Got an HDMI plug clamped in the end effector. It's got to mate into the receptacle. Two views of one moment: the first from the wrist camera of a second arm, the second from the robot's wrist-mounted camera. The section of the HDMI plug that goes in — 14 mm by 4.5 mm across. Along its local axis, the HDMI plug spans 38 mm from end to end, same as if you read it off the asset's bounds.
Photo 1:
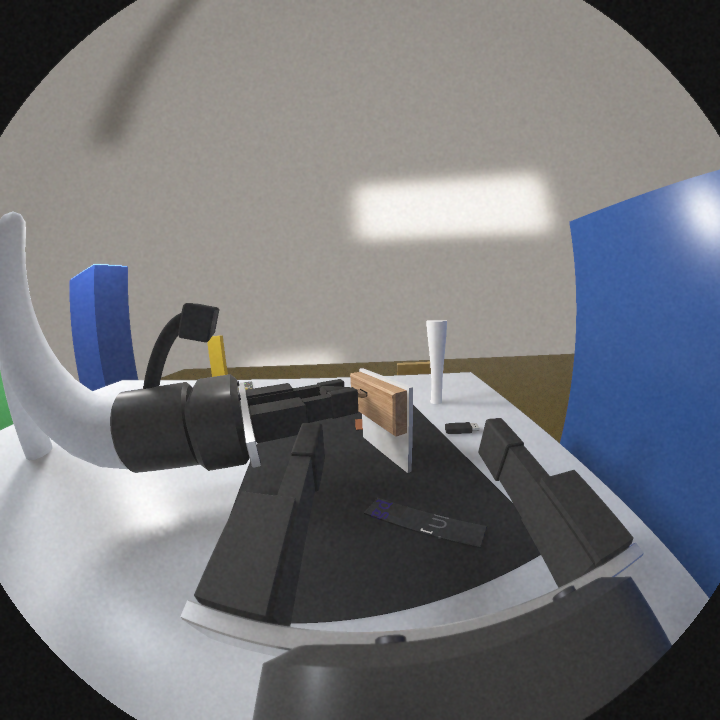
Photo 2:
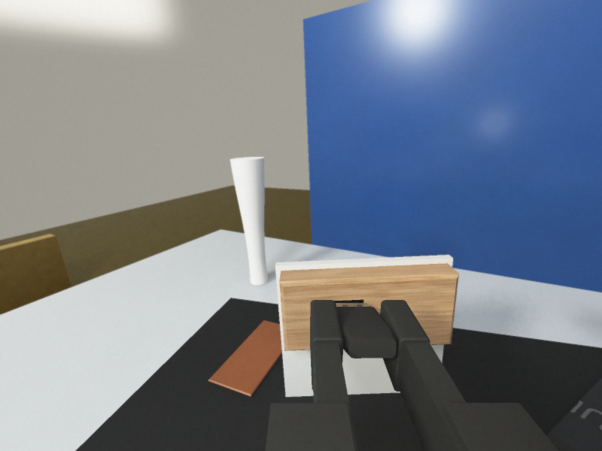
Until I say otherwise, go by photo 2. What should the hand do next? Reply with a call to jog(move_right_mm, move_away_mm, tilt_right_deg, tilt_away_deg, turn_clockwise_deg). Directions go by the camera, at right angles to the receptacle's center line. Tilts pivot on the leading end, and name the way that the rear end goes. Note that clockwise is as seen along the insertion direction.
jog(-1.2, -0.4, -4, 13, -3)
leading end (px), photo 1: (362, 393)
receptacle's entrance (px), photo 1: (363, 392)
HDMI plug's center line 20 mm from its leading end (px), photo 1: (342, 392)
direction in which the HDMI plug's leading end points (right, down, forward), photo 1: [0.87, 0.10, 0.49]
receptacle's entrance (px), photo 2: (346, 305)
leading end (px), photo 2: (350, 307)
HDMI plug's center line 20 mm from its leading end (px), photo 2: (360, 325)
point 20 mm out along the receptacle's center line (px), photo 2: (354, 334)
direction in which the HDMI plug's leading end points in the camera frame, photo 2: [-0.01, -0.05, 1.00]
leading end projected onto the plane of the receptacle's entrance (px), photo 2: (349, 305)
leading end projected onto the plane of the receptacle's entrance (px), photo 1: (364, 393)
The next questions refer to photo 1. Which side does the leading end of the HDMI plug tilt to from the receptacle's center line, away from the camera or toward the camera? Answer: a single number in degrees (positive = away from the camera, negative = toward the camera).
6
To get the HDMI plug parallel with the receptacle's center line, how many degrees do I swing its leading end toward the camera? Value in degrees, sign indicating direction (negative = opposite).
6
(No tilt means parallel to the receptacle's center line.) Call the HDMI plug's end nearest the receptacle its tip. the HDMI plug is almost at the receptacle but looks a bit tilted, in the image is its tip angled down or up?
its tip is angled down.
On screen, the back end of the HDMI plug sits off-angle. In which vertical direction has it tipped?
Up
